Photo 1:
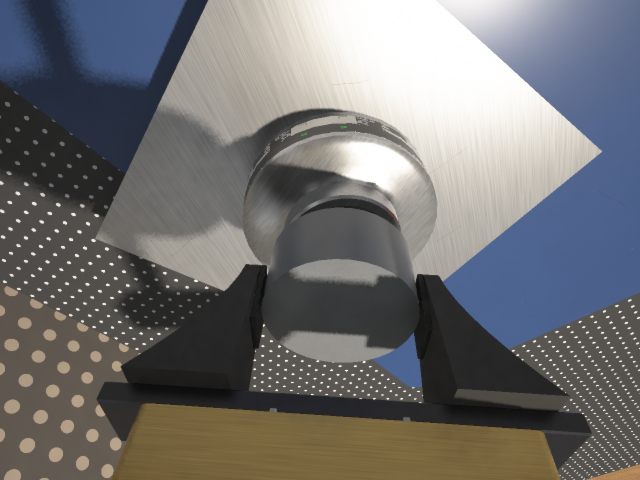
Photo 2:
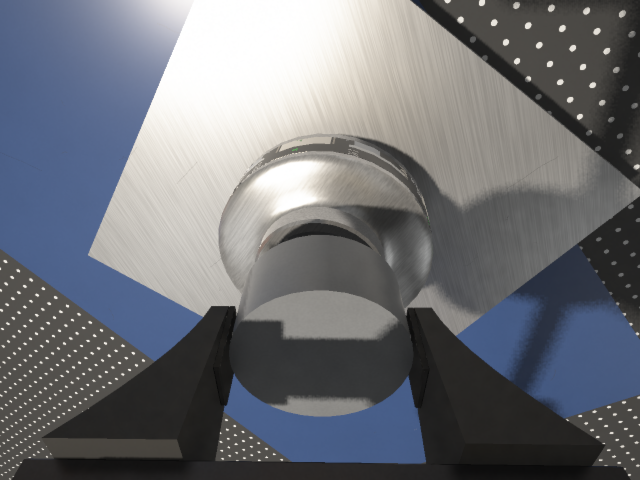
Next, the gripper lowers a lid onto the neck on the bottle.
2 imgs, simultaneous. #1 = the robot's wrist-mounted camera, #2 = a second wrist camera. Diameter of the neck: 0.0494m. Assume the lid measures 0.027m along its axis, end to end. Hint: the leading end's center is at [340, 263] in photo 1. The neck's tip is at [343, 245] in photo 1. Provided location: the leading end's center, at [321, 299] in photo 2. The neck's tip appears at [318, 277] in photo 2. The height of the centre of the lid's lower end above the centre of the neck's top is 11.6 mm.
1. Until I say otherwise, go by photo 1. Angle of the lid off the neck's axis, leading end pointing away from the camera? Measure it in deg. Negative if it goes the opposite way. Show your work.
Leading end at [340, 263]
20 mm back along its center line: [339, 301]
If it were straight, that would be at [345, 301]
The difference has a component of 0.7 px toward the camera
At about 1.85 px/mm, that's 0.7 / 1.85 = 0.4 mm
Its tail end leans asin(0.4 / 20) = 1° that way, so its leading end points away from the camera
Answer: +1
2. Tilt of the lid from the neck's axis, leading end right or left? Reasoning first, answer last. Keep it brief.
Leading end at [340, 263]
20 mm back along its center line: [339, 301]
If it were straight, that would be at [345, 301]
The difference has a component of 5.7 px left
At about 2.78 px/mm, that's 5.7 / 2.78 = 2.1 mm
Its tail end leans asin(2.1 / 20) = 6° that way, so its leading end points right
Answer: right
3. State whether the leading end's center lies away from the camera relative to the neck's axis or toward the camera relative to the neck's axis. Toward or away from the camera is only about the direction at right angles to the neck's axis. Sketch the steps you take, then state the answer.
Photo 1: leading end at [340, 263], neck at [343, 245]
Photo 2: leading end at [321, 299], neck at [318, 277]
Let g be the gap along the axis, d the offset away from photo 1's camera, and s the offset to the right in photo 1
s ≈ -2.0 mm
In photo 1 it looks 6.9 mm out along the axis: 0.66 g + 0.75 d + 0.01 s = 6.9
In photo 2 it looks 7.5 mm out along the axis: 0.63 g - 0.74 d + 0.23 s = 7.5
Solving: g = 11.5 mm, d = -0.9 mm
Answer: toward
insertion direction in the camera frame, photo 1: [-0.04, -0.65, 0.76]
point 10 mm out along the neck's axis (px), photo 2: [315, 295]
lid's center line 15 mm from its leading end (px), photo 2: [321, 330]
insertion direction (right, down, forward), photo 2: [0.12, -0.55, 0.83]
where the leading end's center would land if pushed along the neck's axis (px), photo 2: [324, 279]
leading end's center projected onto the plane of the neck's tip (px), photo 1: [338, 244]
